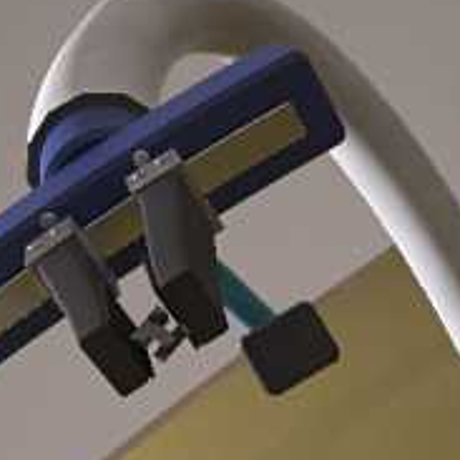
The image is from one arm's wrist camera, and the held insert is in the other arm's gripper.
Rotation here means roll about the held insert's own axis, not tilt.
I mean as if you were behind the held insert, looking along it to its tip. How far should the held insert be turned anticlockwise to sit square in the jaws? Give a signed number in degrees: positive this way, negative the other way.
18
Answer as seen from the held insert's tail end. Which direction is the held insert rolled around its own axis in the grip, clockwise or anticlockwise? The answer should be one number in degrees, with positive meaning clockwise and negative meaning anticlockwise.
18
